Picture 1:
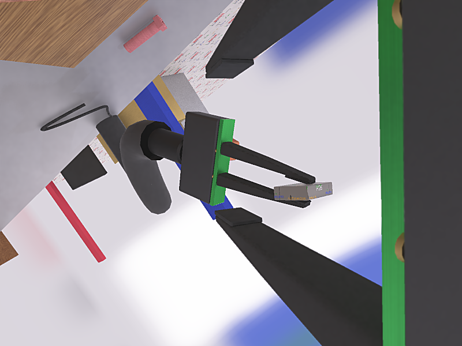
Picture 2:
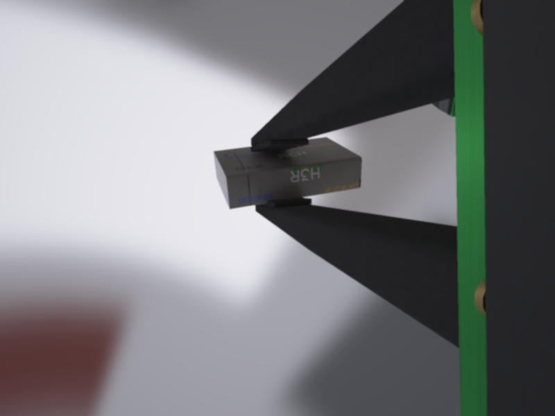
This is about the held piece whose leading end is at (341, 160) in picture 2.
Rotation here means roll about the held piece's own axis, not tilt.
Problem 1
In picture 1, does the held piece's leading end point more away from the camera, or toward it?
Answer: Toward
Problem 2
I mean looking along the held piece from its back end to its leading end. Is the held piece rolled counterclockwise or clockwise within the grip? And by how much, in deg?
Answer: Clockwise, 19 deg
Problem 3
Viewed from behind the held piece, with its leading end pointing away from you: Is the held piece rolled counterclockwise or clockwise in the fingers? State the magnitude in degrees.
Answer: Clockwise, 19 deg
